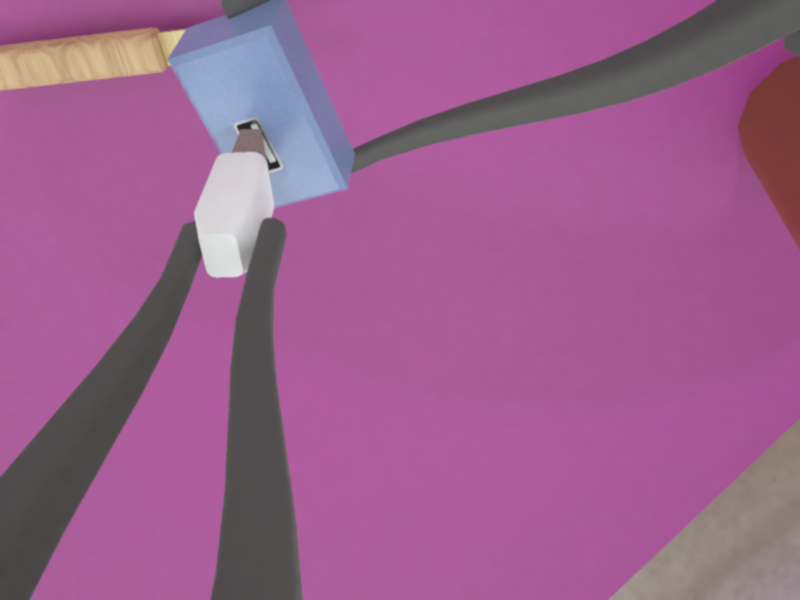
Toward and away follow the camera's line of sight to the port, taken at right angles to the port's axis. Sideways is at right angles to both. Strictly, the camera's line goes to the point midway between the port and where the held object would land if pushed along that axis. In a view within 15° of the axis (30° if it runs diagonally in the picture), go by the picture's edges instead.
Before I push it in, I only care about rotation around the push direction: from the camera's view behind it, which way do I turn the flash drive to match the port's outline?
Counterclockwise
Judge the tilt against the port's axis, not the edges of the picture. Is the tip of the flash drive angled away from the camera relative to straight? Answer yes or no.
yes
